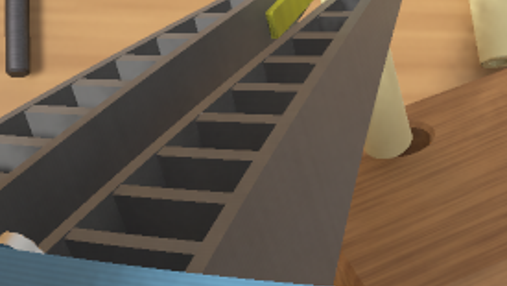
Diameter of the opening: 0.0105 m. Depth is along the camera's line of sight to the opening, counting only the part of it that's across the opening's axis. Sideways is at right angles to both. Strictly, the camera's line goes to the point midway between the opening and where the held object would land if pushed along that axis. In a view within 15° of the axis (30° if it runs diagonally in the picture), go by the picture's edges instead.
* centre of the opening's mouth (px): (401, 138)
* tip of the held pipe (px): (387, 140)
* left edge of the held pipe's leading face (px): (362, 146)
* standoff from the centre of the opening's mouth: 0.3 cm
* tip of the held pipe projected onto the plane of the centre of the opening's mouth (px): (390, 155)
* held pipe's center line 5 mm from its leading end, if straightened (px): (381, 115)
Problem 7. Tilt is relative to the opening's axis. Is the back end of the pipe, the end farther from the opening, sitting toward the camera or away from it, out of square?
Toward the camera
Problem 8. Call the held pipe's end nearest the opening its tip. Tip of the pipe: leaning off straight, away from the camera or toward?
Away
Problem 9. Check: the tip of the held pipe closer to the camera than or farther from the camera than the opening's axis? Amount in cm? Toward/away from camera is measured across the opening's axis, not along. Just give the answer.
closer, 0.5 cm
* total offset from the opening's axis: 0.6 cm
